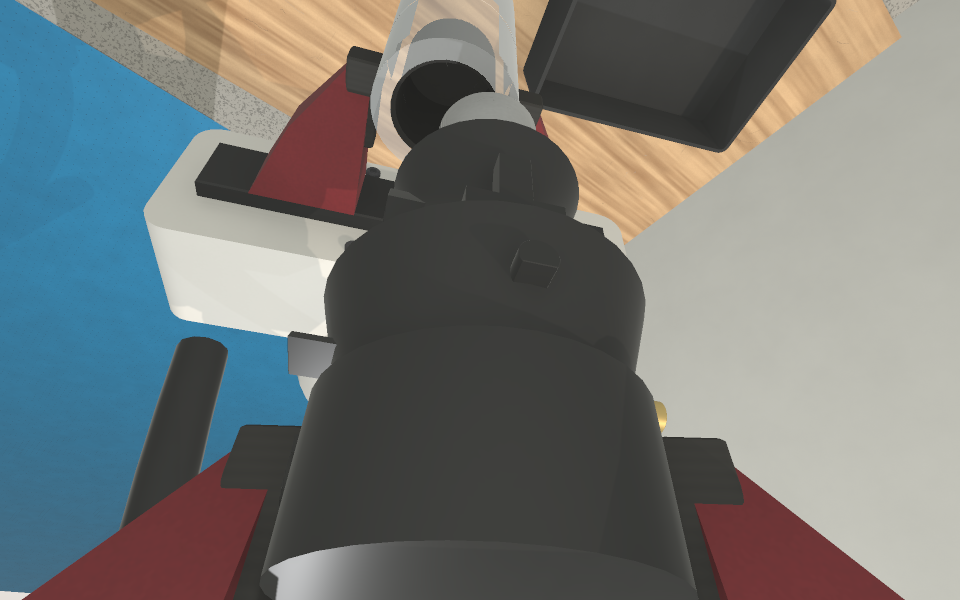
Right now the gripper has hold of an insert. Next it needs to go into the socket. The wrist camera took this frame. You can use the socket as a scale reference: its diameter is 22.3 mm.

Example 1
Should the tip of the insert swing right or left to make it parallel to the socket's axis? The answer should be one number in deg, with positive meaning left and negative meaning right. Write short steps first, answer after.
Tip at [487, 135]
50 mm back along its center line: [483, 303]
If it were straight, that would be at [483, 303]
The difference has a component of 0.0 px left
At about 6.14 px/mm, that's 0.0 / 6.14 = 0.0 mm
Its rear end leans asin(0.0 / 50) = 0° that way
Answer: 0
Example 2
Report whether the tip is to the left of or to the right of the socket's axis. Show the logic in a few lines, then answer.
Tip at [487, 135], socket at [445, 114]
Gap along the axis ≈ 1.6 mm
Pushed straight in, it lands at [487, 132]
Its miss has a component of 43.7 px right
Scale that way ≈ 4.44 px/mm
Offset = 43.7 / 4.44 = 9.8 mm
Answer: Right
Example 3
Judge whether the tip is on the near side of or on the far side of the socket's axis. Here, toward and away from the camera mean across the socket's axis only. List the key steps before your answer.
Tip at [487, 135], socket at [445, 114]
Gap along the axis ≈ 1.6 mm
Pushed straight in, it lands at [487, 132]
Its miss has a component of 14.0 px to the far side
Scale that way ≈ 4.03 px/mm
Offset = 14.0 / 4.03 = 3.5 mm
Answer: Far side
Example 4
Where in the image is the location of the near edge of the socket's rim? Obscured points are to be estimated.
[447, 64]
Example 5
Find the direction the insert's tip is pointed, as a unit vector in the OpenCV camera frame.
[0.03, -0.75, 0.66]
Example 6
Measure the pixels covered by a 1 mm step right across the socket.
4.5
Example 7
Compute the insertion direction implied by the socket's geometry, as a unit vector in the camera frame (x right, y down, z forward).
[0.03, -0.75, 0.66]
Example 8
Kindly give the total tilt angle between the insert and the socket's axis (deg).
0
